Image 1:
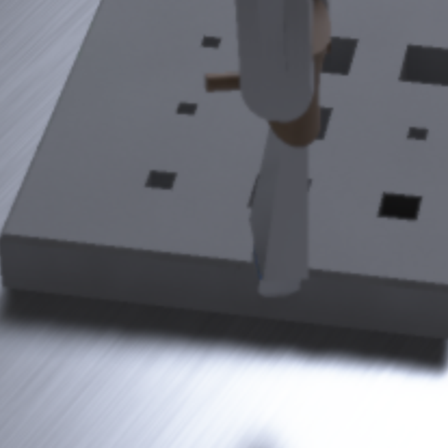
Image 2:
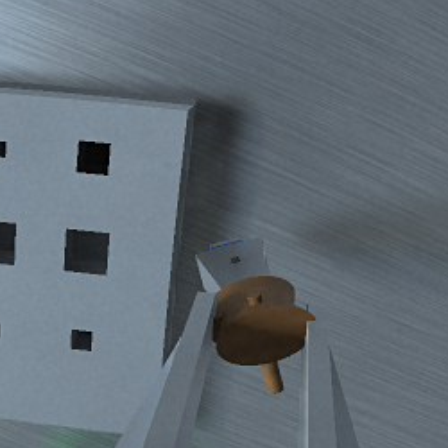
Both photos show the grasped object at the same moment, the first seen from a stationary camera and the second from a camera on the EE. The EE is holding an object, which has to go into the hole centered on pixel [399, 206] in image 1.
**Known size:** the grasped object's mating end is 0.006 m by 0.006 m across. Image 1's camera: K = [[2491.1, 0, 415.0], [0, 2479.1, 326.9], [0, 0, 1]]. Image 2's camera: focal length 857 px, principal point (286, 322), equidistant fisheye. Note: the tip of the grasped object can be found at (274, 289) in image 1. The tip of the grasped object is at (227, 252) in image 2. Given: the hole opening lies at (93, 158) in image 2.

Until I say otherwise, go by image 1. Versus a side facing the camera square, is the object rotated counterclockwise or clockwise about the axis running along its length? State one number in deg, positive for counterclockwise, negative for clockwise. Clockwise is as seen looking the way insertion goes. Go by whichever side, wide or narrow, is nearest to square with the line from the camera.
+13.8
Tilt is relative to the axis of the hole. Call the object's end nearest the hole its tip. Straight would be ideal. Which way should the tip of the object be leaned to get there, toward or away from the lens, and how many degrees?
Toward the lens, 6.9°
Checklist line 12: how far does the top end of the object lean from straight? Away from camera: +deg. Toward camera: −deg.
-6.9°
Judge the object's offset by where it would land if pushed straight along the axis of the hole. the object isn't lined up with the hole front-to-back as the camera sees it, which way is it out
forward, toward the camera
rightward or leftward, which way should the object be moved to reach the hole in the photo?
rightward
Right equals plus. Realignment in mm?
18.9 mm
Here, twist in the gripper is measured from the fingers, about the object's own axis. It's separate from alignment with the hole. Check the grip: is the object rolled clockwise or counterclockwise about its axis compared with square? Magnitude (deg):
Counterclockwise, 19.5°
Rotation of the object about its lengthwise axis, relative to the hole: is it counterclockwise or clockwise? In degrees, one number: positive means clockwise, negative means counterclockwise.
-20.6
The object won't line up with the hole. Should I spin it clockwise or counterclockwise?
Spin it 20.6° clockwise.
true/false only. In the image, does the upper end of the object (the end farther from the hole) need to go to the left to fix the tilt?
true
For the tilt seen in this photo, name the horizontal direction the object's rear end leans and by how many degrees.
Right, 4.9°
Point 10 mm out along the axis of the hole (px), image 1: (401, 155)
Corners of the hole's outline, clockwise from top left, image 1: (383, 192), (422, 196), (416, 221), (376, 216)
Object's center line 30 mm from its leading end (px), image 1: (288, 143)
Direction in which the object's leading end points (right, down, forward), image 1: [-0.11, 0.66, 0.75]
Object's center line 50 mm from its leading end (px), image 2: (263, 329)
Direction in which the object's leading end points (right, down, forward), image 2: [-0.16, -0.28, 0.95]
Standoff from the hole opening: 4.5 mm
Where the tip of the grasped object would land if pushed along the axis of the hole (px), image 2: (228, 246)
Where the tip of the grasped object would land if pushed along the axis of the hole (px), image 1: (274, 311)
